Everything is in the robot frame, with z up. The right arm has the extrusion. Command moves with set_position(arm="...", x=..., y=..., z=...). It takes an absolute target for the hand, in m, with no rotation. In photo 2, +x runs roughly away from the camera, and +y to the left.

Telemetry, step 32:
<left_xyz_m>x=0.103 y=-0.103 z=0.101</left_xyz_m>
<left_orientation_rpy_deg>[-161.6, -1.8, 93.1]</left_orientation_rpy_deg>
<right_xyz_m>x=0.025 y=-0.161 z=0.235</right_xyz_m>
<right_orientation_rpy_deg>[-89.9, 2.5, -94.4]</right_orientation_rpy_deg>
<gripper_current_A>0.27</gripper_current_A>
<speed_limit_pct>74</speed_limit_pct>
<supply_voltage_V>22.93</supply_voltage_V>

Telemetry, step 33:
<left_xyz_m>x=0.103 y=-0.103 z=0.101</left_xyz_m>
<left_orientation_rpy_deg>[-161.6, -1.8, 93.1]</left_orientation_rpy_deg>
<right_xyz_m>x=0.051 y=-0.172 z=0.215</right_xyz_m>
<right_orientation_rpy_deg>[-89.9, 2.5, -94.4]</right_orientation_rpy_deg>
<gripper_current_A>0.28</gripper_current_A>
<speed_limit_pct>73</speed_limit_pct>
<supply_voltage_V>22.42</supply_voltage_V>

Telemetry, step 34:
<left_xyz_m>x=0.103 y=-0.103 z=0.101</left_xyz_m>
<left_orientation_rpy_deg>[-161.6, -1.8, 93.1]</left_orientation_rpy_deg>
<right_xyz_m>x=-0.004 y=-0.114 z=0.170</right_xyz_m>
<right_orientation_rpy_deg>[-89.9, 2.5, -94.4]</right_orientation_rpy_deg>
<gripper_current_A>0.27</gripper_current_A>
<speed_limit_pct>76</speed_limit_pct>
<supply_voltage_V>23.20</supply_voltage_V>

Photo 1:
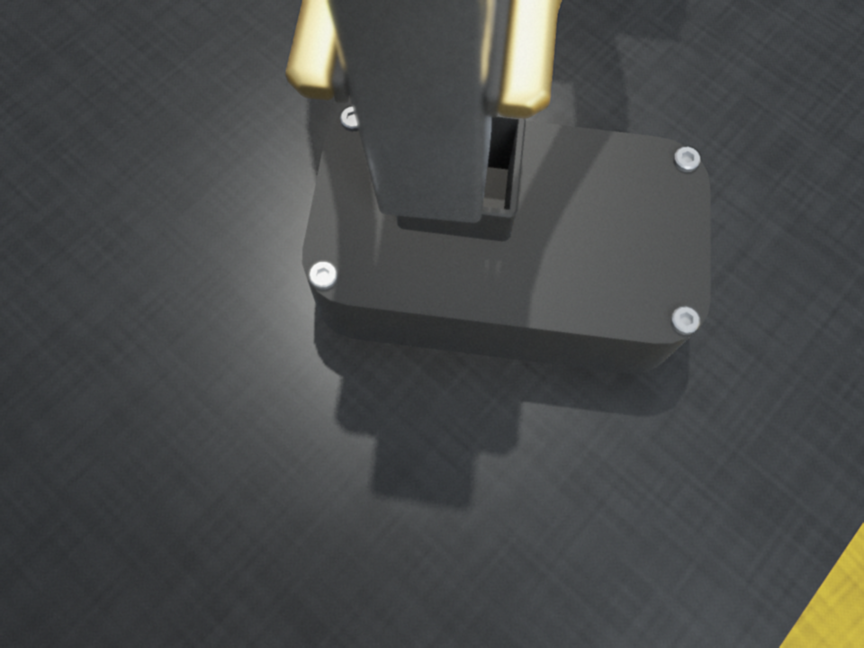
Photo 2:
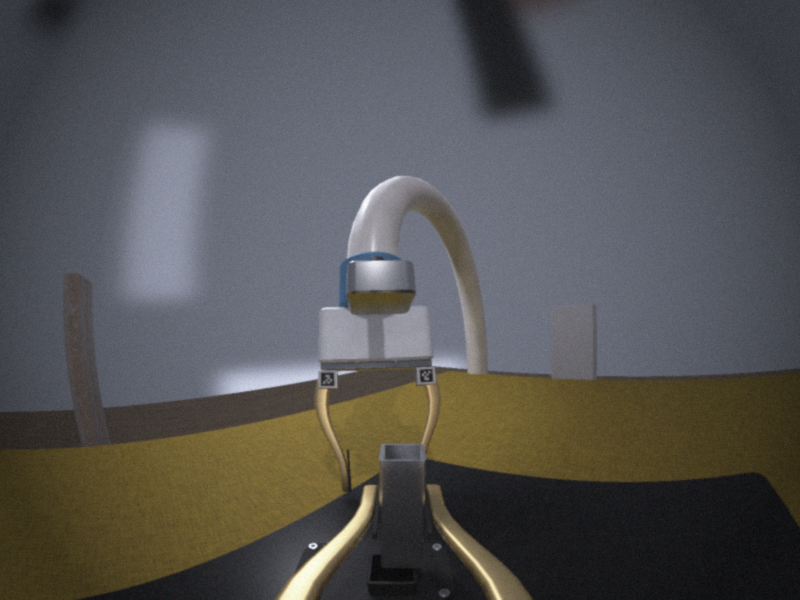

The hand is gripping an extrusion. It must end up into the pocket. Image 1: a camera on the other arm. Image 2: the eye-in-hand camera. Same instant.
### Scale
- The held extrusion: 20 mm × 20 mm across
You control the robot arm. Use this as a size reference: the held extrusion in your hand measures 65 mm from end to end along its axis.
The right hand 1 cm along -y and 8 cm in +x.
set_position(arm="right", x=0.076, y=-0.124, z=0.170)
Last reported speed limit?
76%
